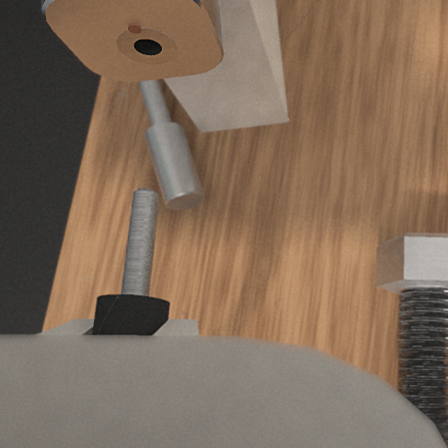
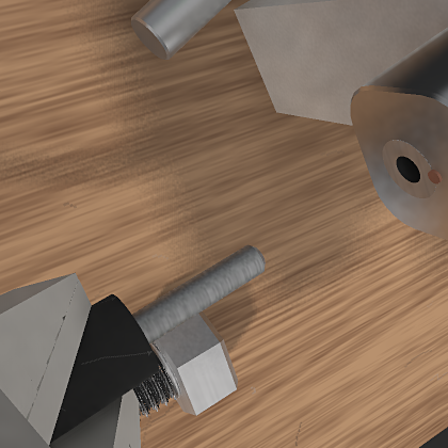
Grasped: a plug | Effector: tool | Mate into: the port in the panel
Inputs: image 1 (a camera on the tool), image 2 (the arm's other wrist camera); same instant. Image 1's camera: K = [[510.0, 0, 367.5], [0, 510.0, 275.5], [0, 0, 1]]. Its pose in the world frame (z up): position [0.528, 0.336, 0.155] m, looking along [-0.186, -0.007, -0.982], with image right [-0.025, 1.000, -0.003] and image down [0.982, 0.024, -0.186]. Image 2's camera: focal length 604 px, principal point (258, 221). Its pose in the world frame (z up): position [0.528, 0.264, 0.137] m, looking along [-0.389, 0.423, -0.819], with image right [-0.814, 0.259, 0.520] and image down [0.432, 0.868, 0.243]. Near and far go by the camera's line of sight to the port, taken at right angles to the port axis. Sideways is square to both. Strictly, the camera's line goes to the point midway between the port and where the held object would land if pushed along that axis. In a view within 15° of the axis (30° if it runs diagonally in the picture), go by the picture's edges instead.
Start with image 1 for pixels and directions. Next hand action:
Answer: Tilt the plug's back end 8° right, pivoting on its tip. Shift the plug 1.3 mm right and 2.6 mm to the near side. Then guide it straight in.
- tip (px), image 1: (147, 191)
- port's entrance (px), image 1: (148, 47)
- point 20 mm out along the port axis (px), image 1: (154, 158)
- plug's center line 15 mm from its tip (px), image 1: (136, 281)
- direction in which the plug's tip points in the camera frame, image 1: [0.01, -0.97, 0.23]
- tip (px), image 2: (258, 256)
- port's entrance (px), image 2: (408, 169)
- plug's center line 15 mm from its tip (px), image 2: (156, 319)
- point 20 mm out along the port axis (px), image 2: (300, 253)
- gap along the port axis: 24.6 mm
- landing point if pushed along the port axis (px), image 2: (394, 153)
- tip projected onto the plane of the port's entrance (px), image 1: (140, 55)

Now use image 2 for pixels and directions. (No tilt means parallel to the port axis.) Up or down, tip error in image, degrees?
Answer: Down 5°
